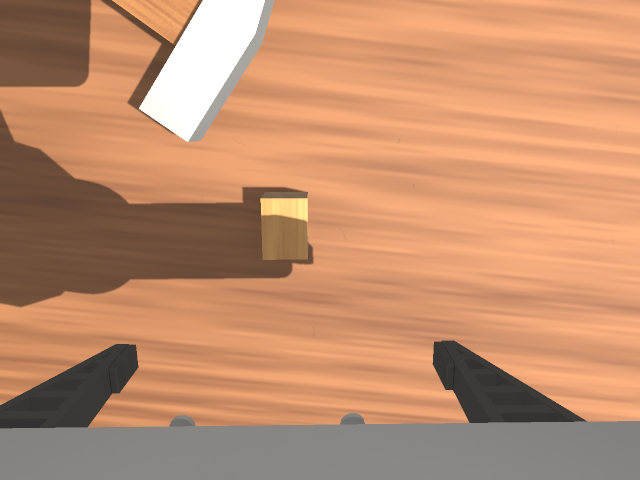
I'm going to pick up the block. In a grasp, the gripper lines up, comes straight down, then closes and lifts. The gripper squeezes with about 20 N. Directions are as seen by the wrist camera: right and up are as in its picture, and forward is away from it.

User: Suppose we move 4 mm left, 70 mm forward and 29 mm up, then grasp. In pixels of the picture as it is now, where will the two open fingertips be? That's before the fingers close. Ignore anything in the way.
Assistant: [187, 255] and [387, 253]

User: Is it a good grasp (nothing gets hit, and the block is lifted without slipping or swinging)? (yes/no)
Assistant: yes
